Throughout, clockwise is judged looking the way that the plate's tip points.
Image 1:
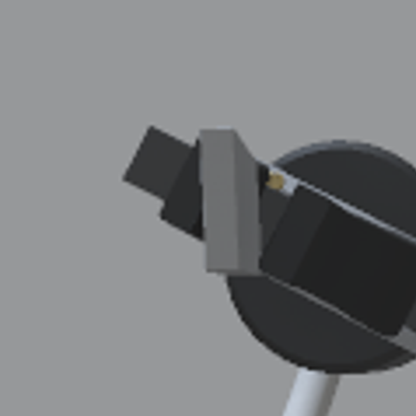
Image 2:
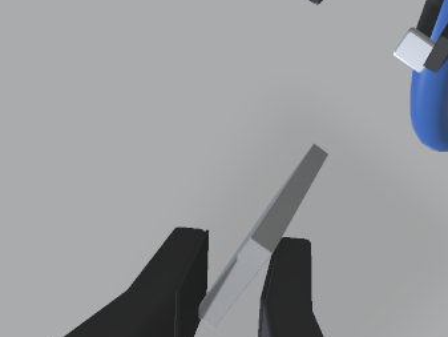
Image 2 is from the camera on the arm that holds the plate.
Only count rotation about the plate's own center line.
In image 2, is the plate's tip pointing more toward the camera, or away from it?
Away
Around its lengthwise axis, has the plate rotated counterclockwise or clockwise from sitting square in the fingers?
Clockwise
